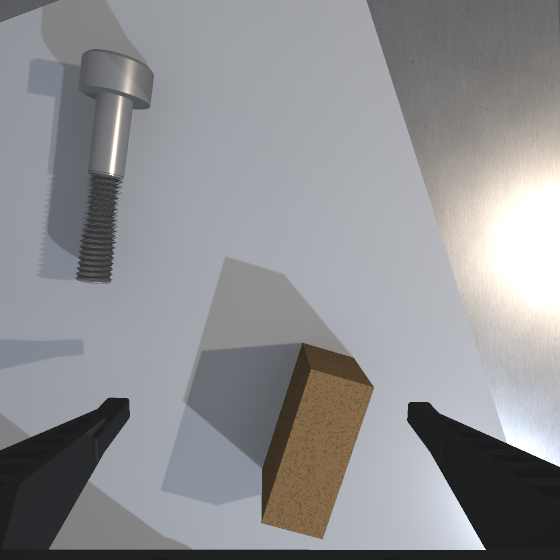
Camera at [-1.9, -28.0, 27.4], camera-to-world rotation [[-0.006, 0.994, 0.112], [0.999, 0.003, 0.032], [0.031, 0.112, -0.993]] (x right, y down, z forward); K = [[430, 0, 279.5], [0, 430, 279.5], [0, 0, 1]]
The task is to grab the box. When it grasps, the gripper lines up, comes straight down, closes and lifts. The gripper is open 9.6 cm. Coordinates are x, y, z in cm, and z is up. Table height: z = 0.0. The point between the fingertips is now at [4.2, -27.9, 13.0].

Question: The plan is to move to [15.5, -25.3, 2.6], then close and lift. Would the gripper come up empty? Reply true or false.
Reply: true

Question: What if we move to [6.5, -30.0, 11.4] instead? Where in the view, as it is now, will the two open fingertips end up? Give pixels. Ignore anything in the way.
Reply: [88, 447] and [336, 450]

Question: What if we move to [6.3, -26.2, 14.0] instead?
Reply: [174, 479] and [463, 481]

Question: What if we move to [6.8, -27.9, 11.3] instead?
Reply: [146, 454] and [390, 456]

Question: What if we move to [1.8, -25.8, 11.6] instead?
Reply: [197, 328] and [452, 333]

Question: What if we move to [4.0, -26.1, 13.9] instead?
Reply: [175, 410] and [467, 414]

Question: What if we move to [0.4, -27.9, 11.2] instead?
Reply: [142, 289] and [395, 294]

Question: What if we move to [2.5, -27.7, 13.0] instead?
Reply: [132, 358] and [412, 363]

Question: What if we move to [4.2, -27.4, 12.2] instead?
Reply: [151, 398] and [412, 402]
